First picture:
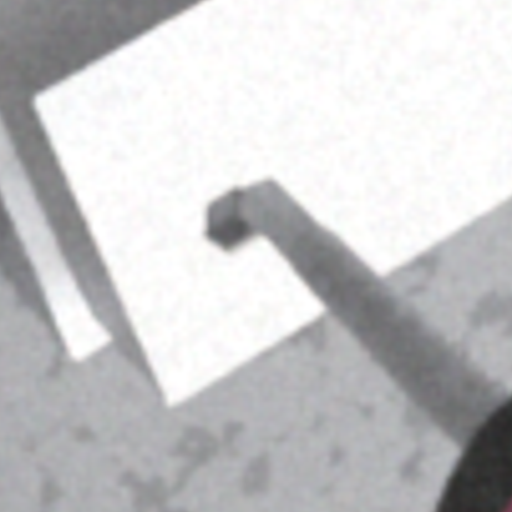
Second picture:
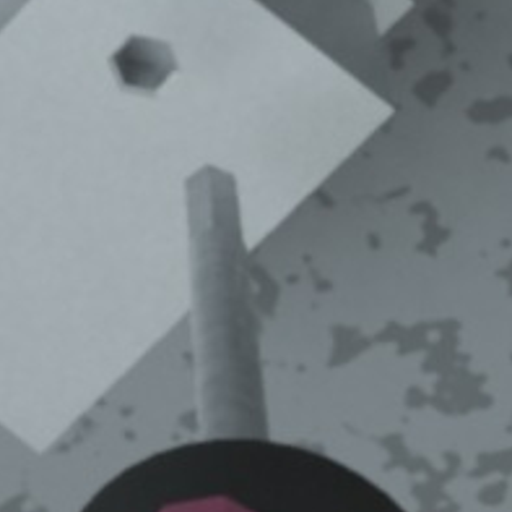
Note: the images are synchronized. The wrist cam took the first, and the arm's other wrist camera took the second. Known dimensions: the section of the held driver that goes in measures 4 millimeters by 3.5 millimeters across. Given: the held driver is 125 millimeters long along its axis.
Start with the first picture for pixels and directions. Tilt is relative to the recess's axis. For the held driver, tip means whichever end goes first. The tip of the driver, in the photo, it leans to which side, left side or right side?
right

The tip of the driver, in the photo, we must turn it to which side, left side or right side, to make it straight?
left

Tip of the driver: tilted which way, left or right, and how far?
2.1° to the right

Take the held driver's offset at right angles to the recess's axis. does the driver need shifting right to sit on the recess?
yes

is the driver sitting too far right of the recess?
no

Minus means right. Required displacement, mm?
-3 mm

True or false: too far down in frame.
False

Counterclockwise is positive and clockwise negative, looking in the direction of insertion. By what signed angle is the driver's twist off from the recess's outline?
-11.5°

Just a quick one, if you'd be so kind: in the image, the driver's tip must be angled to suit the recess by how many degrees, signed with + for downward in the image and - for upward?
+2.7°
